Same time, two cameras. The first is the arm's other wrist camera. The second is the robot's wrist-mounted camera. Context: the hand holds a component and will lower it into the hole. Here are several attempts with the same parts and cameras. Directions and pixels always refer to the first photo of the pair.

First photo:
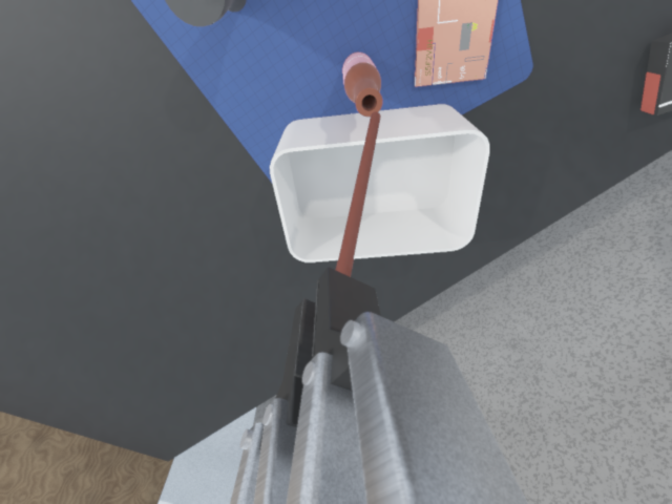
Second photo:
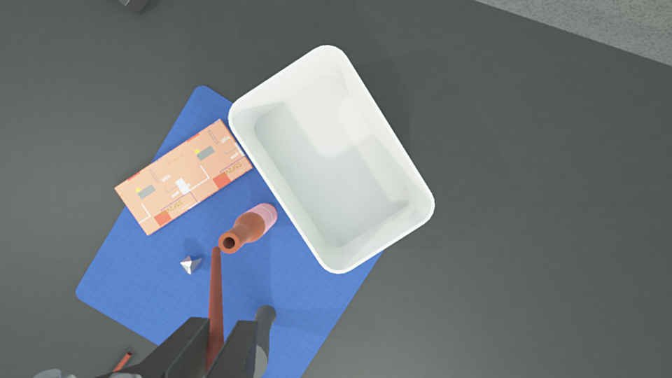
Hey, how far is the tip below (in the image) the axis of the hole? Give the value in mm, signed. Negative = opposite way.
0.9
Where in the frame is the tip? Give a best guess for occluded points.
(375, 116)
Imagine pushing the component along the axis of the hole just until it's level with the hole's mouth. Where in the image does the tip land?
(371, 104)
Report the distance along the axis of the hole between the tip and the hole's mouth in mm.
25.3 mm

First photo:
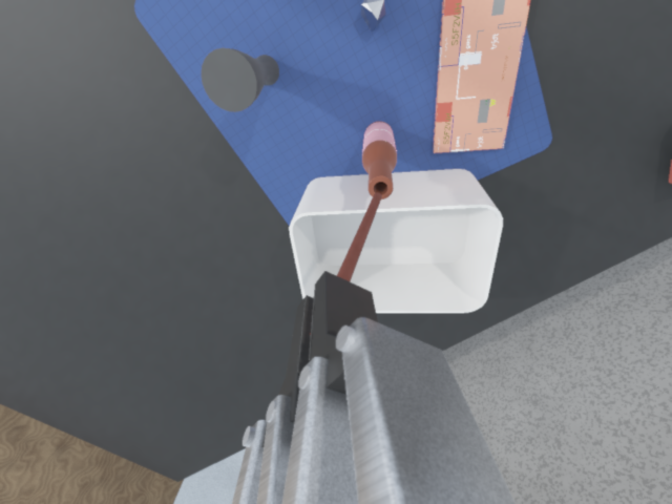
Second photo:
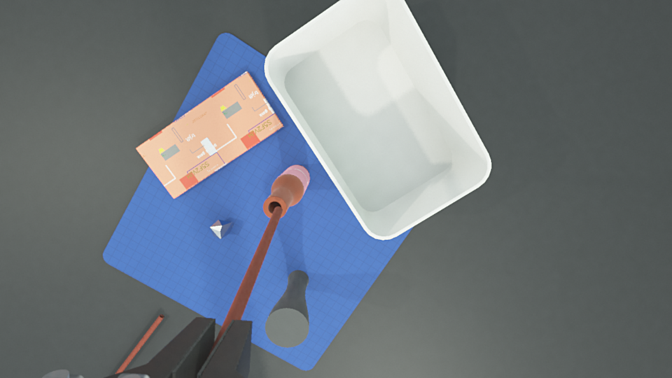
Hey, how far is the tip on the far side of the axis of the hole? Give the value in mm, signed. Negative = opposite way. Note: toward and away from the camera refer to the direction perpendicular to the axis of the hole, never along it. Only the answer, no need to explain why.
2.8
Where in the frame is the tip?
(377, 196)
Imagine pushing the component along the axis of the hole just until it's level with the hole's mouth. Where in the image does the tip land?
(377, 192)
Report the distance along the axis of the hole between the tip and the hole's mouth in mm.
5.8 mm

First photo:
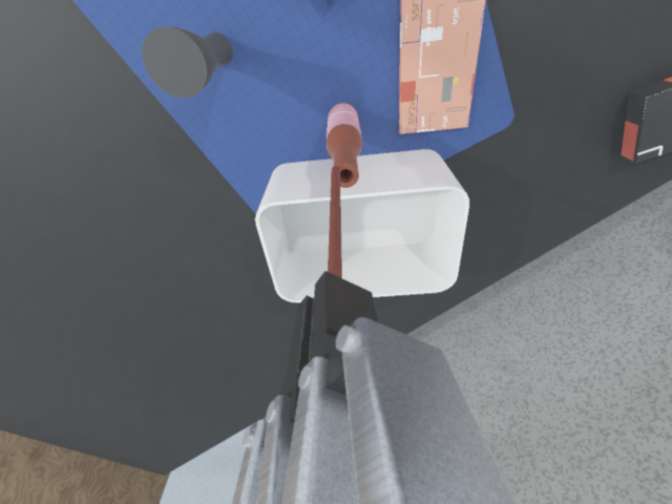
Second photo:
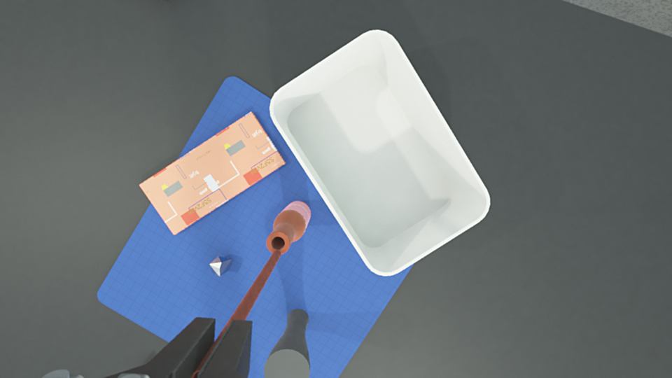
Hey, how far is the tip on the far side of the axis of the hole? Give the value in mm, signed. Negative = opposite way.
-4.1
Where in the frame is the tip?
(335, 170)
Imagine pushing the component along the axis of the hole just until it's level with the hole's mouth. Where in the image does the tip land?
(335, 169)
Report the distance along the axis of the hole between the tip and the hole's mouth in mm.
0.1 mm

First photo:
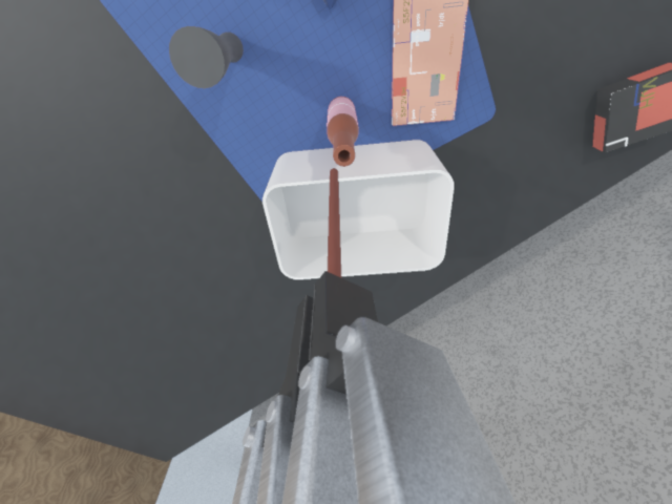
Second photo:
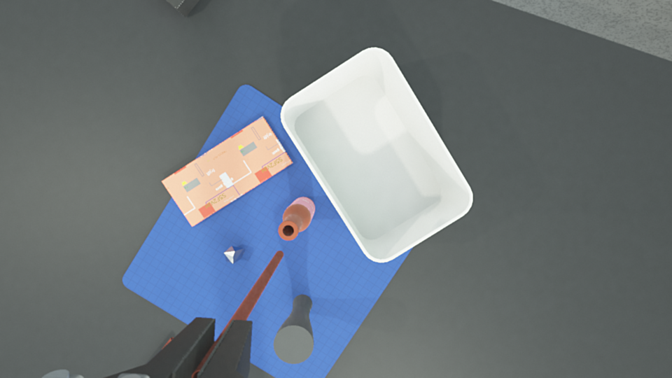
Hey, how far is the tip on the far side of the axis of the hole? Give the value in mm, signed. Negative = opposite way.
-4.1
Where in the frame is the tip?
(334, 172)
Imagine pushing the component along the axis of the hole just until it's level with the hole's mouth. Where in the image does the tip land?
(334, 150)
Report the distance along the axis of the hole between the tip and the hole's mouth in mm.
36.8 mm
